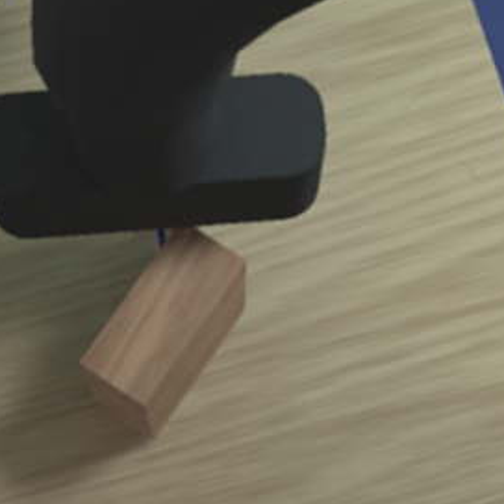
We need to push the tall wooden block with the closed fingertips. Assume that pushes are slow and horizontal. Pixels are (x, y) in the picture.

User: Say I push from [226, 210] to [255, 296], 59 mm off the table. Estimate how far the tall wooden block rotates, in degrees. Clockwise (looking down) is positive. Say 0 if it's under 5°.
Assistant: 25
